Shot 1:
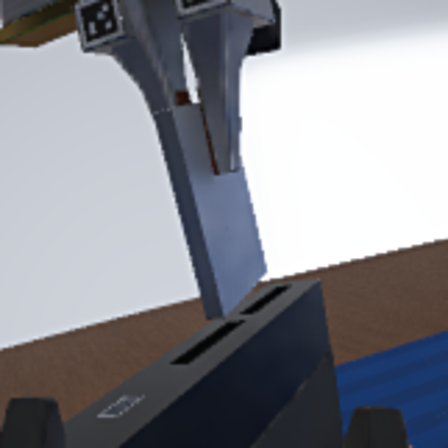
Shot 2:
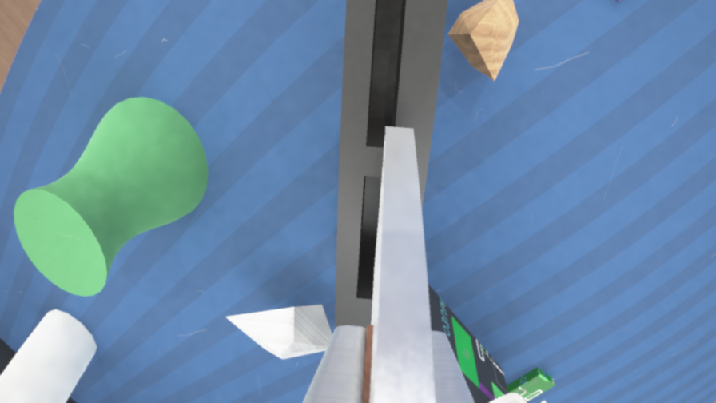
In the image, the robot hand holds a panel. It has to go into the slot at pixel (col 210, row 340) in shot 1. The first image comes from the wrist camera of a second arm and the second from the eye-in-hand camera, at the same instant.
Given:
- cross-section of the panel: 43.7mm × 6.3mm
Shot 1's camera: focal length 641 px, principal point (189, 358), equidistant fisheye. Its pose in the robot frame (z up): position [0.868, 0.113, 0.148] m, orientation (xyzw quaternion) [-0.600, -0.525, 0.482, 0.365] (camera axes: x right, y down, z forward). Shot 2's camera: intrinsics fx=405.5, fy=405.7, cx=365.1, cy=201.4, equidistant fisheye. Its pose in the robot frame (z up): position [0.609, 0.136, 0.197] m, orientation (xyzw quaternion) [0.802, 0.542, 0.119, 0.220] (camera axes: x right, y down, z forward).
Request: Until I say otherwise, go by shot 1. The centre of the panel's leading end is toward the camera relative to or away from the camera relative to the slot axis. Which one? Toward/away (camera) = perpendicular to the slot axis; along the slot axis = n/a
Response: Away
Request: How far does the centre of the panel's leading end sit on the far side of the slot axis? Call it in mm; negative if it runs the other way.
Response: +15
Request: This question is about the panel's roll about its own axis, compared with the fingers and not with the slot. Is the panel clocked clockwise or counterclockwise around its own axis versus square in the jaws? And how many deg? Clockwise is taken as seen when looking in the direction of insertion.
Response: 0.6° counterclockwise
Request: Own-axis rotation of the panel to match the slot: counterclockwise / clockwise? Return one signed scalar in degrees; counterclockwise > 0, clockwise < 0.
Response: -0.6
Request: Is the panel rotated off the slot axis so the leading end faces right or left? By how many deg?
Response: 2.9° right
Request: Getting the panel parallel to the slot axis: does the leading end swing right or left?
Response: Left
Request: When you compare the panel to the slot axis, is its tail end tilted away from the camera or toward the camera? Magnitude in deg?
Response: 5.8° toward
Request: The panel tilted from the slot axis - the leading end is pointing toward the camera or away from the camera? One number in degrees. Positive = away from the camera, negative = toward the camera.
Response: +5.8
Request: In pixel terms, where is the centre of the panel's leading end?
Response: (240, 294)
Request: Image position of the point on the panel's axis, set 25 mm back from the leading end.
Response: (222, 222)
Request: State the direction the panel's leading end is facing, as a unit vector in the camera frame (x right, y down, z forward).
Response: [0.25, 0.90, 0.36]
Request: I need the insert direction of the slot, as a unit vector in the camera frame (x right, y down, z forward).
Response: [0.20, 0.94, 0.27]
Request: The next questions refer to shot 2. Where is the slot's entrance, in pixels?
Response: (371, 244)
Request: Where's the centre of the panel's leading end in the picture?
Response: (391, 205)
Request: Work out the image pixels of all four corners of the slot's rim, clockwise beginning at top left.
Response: (364, 175), (390, 177), (377, 299), (356, 298)
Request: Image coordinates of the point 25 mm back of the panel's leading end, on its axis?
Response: (391, 276)
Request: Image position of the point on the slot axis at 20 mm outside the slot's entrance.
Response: (368, 288)
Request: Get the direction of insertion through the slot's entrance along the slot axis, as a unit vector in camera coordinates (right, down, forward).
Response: [0.05, -0.48, 0.87]
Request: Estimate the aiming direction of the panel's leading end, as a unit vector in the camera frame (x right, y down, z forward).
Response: [0.06, -0.58, 0.81]
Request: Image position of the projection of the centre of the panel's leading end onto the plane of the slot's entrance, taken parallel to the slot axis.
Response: (391, 188)
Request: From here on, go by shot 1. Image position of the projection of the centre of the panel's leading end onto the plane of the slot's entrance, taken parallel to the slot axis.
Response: (245, 322)
